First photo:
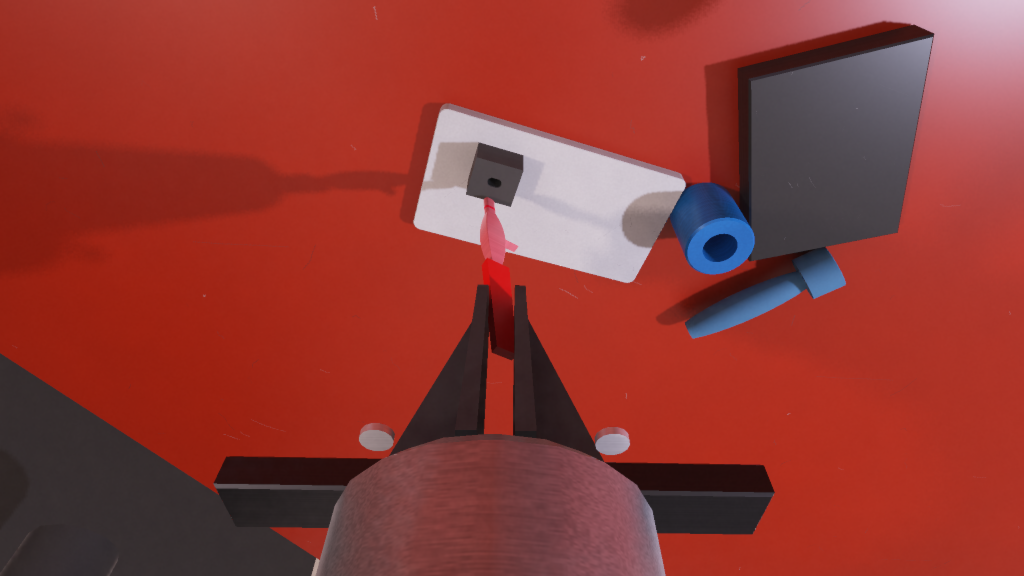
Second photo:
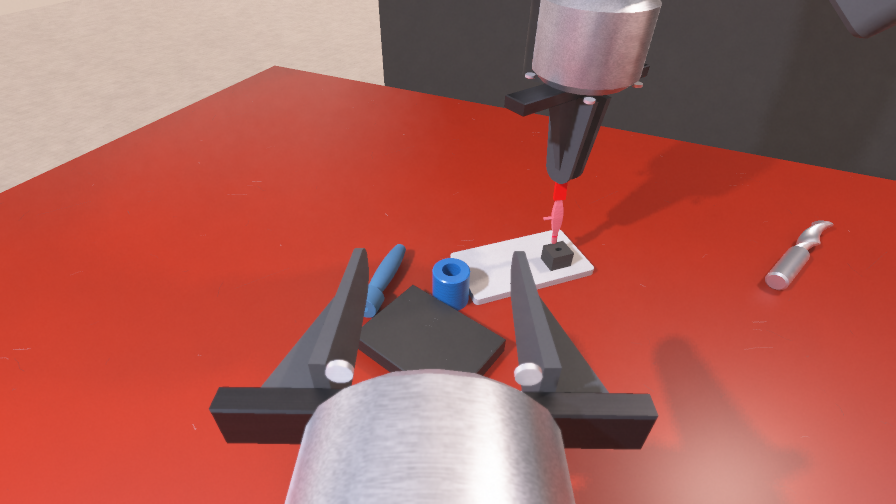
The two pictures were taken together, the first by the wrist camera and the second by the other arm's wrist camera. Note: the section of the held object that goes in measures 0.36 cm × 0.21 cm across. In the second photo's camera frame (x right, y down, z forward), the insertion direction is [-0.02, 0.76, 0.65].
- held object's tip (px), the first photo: (488, 199)
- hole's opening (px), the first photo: (494, 182)
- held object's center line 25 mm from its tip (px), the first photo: (493, 245)
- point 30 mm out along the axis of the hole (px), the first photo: (490, 236)
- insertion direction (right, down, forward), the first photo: [0.01, -0.61, 0.79]
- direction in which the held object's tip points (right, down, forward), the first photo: [-0.08, -0.63, 0.77]
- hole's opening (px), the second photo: (558, 249)
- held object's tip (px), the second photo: (553, 243)
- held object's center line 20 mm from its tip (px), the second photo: (556, 218)
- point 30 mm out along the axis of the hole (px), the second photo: (567, 209)
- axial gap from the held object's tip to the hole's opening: 0.3 mm
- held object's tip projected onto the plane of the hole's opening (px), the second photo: (553, 243)
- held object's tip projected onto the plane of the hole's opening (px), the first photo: (488, 199)
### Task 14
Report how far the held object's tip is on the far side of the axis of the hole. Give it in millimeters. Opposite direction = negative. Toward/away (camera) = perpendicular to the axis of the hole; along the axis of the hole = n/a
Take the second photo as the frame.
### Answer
4.7
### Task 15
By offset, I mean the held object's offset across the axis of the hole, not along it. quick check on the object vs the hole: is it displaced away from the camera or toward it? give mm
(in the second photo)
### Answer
away from the camera, 4.7 mm
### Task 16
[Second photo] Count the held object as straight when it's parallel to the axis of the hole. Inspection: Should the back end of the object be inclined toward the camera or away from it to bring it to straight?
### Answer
The back end should be inclined 4° away from the camera.
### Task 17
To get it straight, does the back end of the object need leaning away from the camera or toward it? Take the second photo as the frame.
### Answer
Away from the camera
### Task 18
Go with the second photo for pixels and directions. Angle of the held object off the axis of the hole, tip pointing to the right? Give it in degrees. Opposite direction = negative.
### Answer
4
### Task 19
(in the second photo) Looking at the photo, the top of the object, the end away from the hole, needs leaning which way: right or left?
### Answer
right
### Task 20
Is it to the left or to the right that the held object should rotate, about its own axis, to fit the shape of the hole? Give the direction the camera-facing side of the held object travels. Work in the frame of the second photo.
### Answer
right
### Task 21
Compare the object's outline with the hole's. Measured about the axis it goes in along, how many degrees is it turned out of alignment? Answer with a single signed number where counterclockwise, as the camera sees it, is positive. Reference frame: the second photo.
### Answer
-16 degrees
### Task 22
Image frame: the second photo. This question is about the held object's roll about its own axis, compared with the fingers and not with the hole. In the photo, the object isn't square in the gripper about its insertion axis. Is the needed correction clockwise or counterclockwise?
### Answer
Counterclockwise
